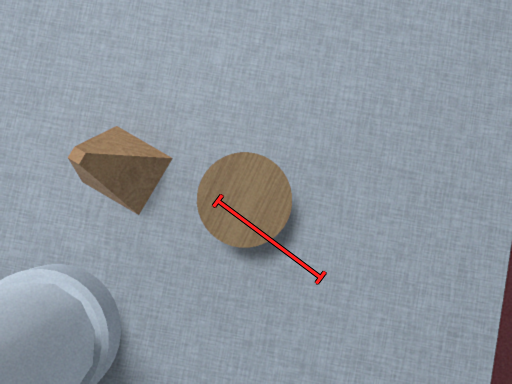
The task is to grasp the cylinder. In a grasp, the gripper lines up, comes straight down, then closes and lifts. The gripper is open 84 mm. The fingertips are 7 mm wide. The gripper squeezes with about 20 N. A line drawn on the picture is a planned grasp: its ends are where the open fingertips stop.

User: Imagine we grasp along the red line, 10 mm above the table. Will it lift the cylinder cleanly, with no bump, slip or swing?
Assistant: No
